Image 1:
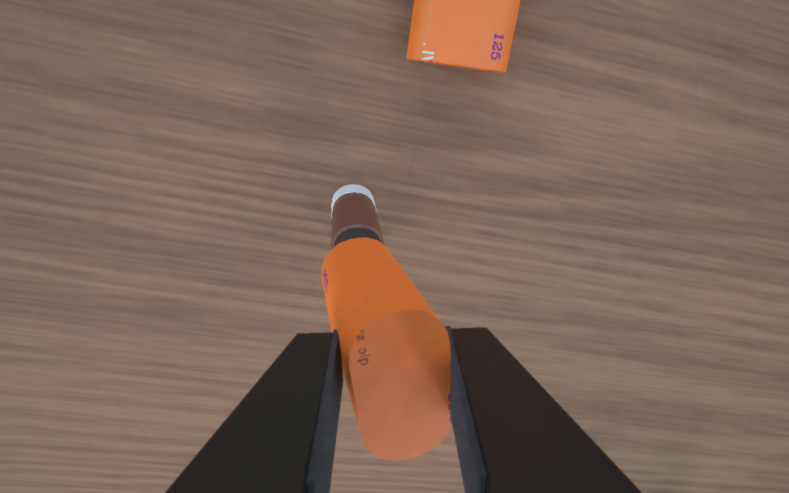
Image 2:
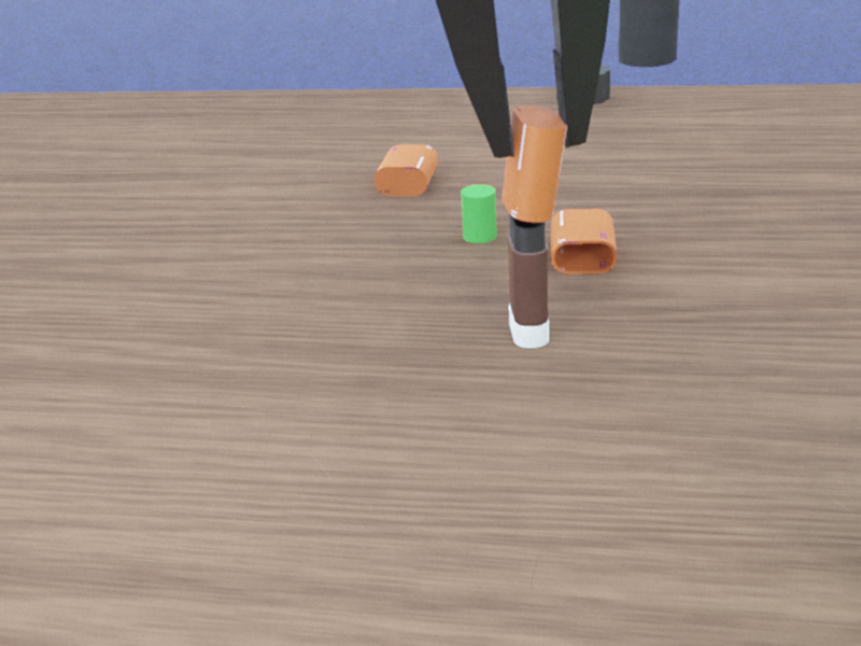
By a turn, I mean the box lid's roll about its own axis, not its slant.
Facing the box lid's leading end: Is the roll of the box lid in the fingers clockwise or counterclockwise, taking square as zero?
Clockwise
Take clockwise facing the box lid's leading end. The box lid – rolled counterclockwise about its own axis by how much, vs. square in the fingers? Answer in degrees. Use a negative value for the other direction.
-5
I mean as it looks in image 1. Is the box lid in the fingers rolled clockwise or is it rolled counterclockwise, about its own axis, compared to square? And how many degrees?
5° counterclockwise
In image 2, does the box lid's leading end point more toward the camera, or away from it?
Away
